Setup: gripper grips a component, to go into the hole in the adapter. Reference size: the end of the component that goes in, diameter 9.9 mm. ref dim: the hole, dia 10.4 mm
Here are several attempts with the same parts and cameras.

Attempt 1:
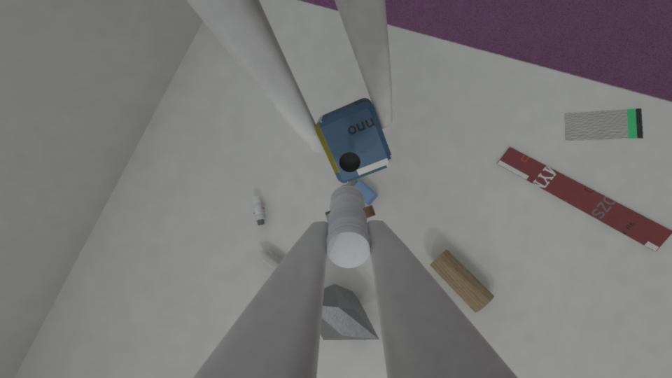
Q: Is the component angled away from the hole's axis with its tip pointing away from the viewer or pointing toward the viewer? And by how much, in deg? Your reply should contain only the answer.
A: away, 2.4°
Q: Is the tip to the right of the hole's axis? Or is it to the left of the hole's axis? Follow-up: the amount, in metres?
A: left, 0.0016 m
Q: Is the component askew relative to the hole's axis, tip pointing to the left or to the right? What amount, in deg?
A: left, 0.3°
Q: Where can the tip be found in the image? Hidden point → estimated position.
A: (347, 195)
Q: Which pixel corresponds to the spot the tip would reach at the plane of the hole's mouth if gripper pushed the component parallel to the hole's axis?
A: (346, 171)
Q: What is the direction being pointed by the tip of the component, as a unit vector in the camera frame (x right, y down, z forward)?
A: [0.02, -0.38, 0.92]

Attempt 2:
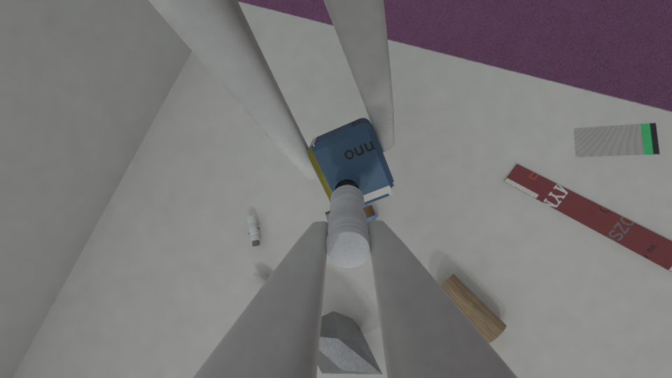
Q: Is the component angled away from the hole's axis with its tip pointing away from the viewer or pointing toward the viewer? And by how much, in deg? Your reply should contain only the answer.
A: 0.0°
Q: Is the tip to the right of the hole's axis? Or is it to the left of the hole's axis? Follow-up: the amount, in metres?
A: 0.0000 m
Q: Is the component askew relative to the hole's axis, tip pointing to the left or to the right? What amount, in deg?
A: 0.0°
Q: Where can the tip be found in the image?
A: (347, 195)
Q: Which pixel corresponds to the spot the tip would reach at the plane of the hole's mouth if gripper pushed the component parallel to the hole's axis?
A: (347, 190)
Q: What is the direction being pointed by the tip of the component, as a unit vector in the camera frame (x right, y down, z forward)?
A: [0.02, -0.38, 0.92]

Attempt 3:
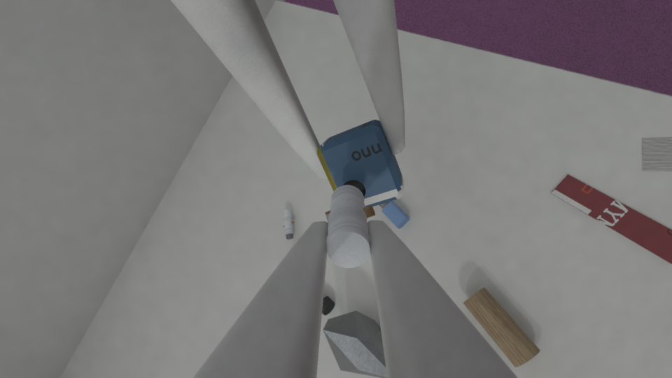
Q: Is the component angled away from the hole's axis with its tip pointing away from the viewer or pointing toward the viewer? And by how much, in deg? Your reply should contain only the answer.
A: away, 3.3°
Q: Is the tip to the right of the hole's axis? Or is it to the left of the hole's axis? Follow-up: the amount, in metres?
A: left, 0.0021 m
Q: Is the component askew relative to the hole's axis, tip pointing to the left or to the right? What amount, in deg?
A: left, 9.2°
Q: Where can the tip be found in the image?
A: (347, 195)
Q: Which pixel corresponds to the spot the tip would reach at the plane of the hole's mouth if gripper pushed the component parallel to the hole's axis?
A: (349, 189)
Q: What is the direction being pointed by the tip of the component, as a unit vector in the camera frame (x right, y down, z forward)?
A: [0.02, -0.38, 0.92]

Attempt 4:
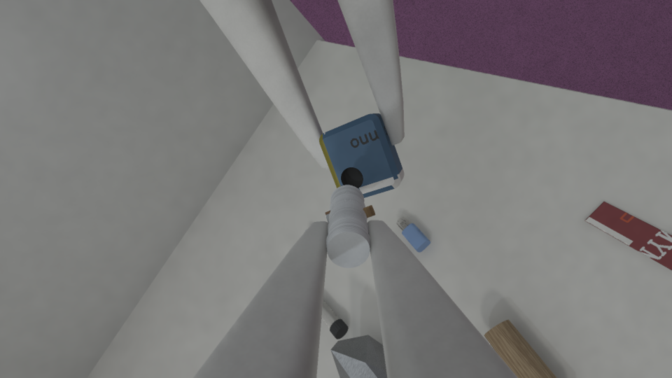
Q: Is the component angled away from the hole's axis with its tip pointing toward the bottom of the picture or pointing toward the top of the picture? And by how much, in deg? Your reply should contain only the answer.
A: up, 7.4°
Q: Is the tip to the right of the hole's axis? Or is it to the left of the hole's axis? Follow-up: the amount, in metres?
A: right, 0.0011 m
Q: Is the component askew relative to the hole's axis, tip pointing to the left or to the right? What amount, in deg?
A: left, 17.1°
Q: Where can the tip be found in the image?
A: (347, 195)
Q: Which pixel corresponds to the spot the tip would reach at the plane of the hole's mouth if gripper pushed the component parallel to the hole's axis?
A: (354, 188)
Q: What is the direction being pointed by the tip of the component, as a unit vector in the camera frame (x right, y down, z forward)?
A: [0.02, -0.38, 0.92]

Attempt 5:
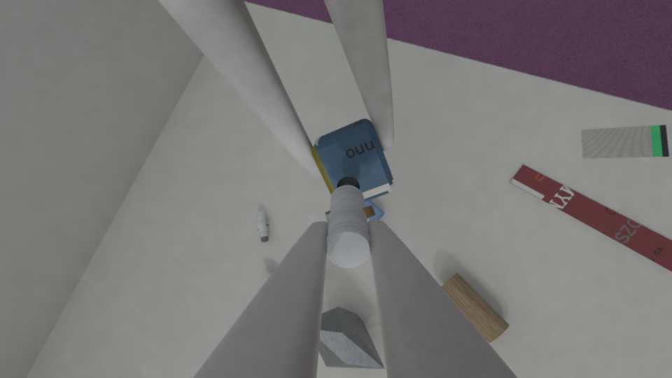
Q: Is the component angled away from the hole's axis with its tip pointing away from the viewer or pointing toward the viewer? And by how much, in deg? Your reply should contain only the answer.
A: away, 0.2°
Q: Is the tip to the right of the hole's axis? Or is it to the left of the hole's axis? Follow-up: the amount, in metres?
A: left, 0.0003 m
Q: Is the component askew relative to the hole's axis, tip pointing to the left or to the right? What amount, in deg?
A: left, 2.1°
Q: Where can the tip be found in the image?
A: (347, 195)
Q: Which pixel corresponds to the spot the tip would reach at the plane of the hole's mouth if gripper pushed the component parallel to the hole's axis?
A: (347, 184)
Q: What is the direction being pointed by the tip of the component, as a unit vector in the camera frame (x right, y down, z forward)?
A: [0.02, -0.38, 0.92]

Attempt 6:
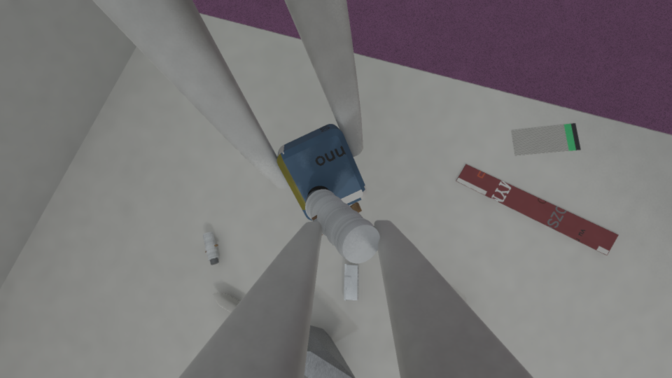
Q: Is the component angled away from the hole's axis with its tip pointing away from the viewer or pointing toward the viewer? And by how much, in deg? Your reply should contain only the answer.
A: away, 0.1°
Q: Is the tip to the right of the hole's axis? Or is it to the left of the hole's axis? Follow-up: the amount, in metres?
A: left, 0.0015 m
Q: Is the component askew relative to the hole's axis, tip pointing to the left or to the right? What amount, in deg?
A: left, 15.0°
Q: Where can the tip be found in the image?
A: (316, 200)
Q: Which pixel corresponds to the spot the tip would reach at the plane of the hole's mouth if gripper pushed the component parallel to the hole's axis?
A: (316, 197)
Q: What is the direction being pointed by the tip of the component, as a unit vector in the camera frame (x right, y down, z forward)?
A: [-0.38, -0.28, 0.88]

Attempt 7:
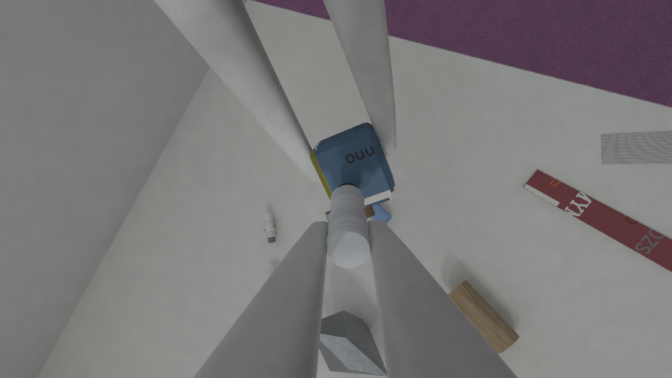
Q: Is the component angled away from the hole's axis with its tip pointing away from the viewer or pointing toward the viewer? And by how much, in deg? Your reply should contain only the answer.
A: away, 0.8°
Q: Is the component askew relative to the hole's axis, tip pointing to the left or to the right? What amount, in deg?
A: left, 4.5°
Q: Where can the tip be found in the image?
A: (347, 195)
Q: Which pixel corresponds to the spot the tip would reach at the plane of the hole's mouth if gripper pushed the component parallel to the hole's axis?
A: (348, 188)
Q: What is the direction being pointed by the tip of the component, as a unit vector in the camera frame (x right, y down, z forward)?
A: [0.02, -0.38, 0.92]

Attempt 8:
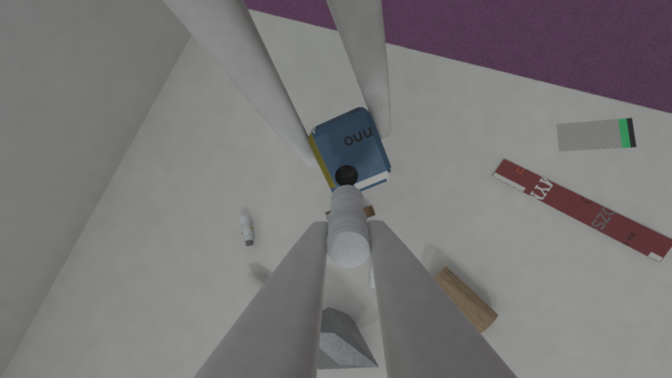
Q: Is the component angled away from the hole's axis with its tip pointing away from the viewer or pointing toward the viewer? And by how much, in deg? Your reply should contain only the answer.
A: toward, 0.6°
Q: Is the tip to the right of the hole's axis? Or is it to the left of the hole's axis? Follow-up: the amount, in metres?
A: left, 0.0008 m
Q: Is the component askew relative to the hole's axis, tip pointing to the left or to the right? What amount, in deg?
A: right, 2.3°
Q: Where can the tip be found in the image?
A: (347, 195)
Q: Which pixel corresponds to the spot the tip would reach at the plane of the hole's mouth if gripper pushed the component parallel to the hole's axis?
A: (345, 185)
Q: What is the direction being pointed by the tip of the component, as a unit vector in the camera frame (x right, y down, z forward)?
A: [0.02, -0.38, 0.92]
